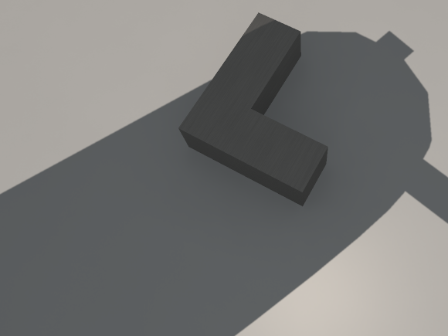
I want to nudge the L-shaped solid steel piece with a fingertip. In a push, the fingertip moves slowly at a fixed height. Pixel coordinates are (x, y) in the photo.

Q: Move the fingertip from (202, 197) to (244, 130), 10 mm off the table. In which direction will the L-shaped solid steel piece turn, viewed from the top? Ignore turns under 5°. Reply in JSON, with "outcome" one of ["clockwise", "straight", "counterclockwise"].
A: {"outcome": "straight"}
